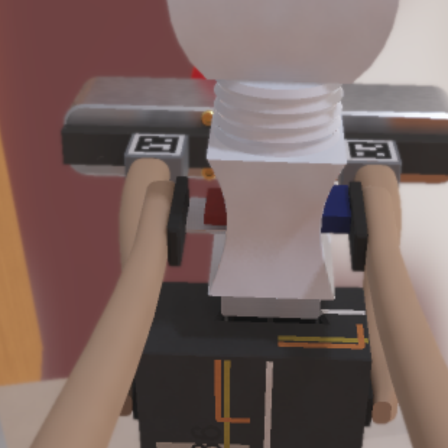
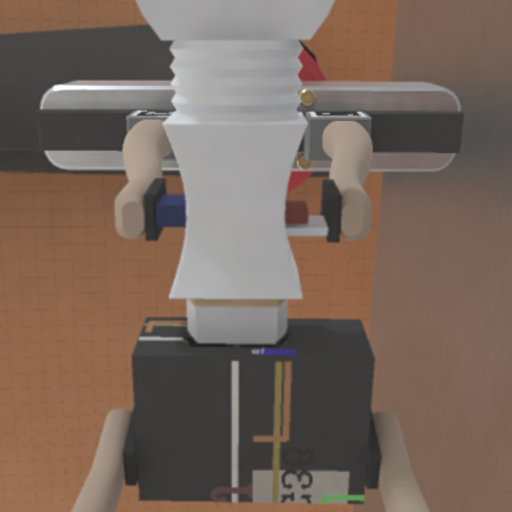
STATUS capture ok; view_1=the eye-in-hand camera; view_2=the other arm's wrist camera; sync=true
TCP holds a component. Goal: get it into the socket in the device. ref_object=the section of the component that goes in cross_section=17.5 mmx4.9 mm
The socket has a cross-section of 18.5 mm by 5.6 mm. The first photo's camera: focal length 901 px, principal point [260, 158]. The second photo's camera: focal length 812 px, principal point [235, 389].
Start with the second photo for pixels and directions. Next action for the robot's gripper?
It's lined up and straight, so guide it straight in.
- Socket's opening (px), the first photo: [271, 309]
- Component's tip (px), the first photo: [270, 308]
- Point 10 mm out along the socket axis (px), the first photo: [273, 265]
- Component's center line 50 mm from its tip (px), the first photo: [279, 56]
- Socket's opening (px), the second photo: [235, 339]
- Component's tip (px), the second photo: [236, 338]
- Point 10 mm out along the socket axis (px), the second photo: [235, 284]
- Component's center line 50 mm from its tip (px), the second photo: [236, 24]
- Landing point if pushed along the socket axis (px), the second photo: [236, 339]
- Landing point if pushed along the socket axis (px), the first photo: [270, 309]
